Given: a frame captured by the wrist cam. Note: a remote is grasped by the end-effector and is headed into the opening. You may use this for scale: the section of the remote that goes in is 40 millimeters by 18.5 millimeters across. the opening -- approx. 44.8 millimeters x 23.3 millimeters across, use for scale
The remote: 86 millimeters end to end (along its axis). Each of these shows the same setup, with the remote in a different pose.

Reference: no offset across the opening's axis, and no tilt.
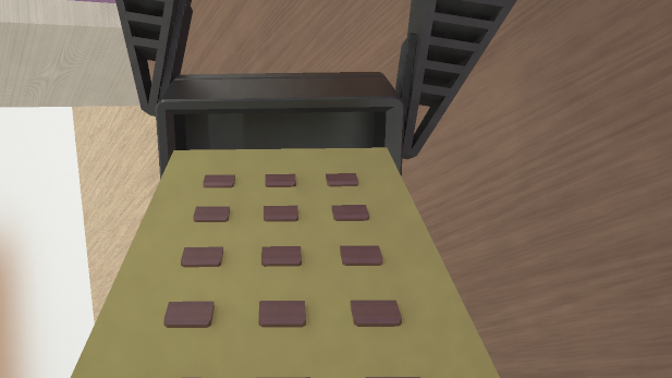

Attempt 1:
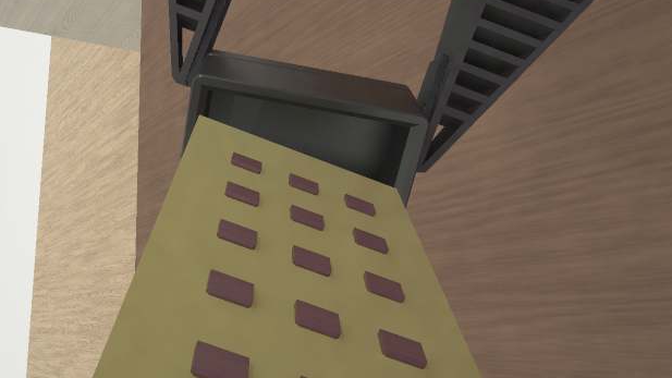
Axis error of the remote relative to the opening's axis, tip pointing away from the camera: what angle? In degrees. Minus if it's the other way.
+3

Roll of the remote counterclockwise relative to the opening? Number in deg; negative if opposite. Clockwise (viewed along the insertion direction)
-11

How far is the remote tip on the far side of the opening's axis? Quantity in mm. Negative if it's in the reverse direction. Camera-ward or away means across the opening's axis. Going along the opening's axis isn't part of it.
-1

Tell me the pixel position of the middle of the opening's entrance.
(299, 159)

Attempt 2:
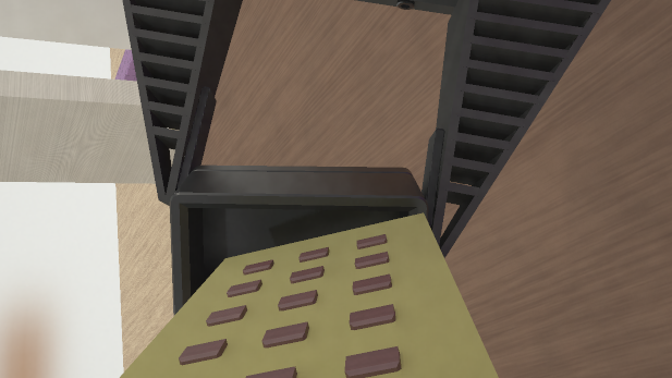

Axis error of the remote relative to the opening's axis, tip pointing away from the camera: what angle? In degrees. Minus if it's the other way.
+8

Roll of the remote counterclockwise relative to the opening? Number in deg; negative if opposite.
+15

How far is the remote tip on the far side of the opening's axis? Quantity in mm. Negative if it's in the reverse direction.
+1

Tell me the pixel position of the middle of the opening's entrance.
(296, 267)

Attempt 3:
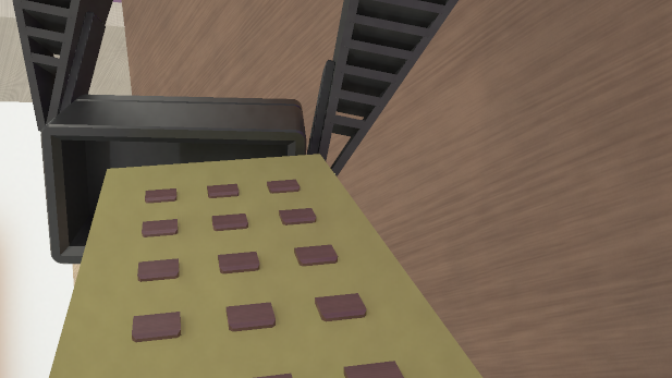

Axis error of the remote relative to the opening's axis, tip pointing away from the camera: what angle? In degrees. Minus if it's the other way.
+4

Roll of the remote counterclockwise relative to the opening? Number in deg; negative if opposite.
+2

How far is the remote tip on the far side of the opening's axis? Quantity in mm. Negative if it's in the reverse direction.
-3

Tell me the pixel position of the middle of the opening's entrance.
(174, 200)
